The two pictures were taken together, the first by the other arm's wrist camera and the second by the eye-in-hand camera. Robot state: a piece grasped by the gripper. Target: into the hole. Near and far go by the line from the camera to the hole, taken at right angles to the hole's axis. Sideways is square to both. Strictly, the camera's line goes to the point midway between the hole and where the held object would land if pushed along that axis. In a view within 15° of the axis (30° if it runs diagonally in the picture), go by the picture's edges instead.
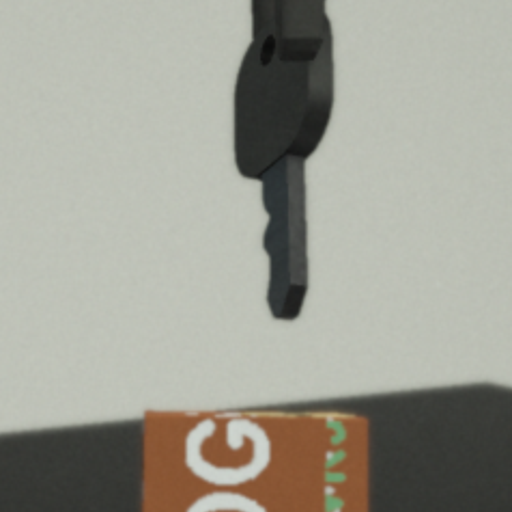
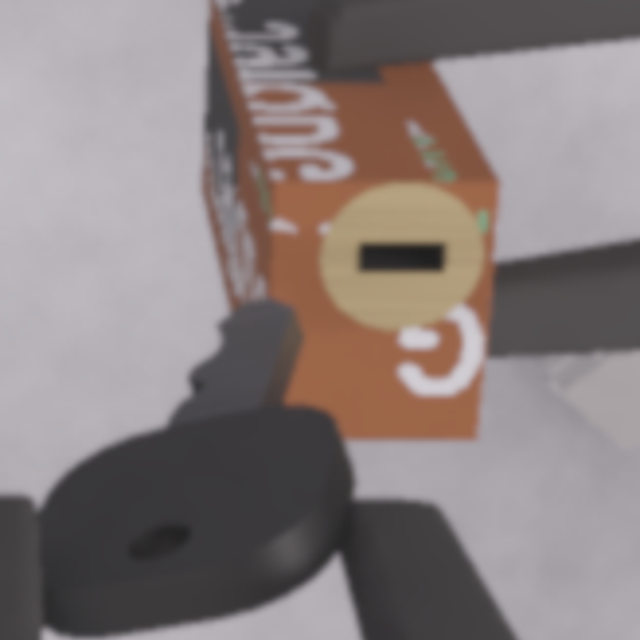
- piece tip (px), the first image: (286, 317)
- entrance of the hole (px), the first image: (296, 414)
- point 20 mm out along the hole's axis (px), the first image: (298, 231)
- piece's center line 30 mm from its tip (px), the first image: (280, 92)
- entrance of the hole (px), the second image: (401, 257)
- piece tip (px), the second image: (261, 314)
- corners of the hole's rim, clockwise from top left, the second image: (358, 241), (447, 241), (445, 273), (356, 272)
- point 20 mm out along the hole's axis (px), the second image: (452, 376)
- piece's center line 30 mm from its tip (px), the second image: (186, 519)
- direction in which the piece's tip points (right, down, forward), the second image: [0.30, -0.31, 0.90]
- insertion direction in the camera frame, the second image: [0.03, -0.33, 0.94]
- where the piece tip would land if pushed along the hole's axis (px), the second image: (245, 251)
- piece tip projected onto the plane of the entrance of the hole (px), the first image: (285, 411)
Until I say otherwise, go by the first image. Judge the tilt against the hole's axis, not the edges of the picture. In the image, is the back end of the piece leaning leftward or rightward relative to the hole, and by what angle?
Leftward, 1.9°
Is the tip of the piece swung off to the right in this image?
Yes.
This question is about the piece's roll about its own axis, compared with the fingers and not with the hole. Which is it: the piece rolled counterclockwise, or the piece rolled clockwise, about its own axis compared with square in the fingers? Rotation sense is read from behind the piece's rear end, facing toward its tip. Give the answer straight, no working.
counterclockwise
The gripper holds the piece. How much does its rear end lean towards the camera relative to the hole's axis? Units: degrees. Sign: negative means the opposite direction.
-15.5
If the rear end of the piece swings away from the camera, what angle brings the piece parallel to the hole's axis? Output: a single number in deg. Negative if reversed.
-15.5
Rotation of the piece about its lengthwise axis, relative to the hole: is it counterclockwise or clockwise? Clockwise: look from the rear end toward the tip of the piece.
counterclockwise
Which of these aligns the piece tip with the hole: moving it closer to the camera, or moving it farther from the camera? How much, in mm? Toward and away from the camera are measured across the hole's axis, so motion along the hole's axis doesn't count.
closer, 12.3 mm
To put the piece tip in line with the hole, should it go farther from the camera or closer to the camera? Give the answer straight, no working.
closer
